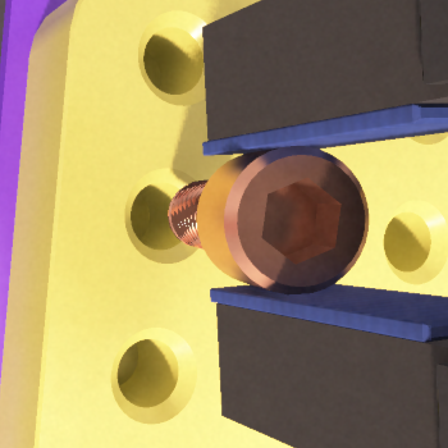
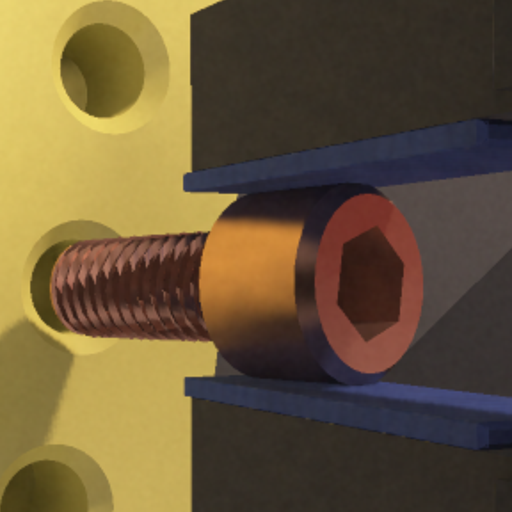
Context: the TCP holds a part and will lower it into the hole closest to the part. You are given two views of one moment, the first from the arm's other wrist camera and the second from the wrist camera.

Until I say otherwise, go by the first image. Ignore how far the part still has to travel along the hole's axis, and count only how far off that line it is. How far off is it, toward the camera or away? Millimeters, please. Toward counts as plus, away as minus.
-2 mm

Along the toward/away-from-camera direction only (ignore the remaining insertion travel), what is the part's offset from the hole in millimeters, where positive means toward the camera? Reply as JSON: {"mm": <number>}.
{"mm": -2}

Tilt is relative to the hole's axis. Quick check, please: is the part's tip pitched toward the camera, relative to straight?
No

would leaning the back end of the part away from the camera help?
yes

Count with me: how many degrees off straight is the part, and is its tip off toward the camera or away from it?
14 degrees, away from the camera.
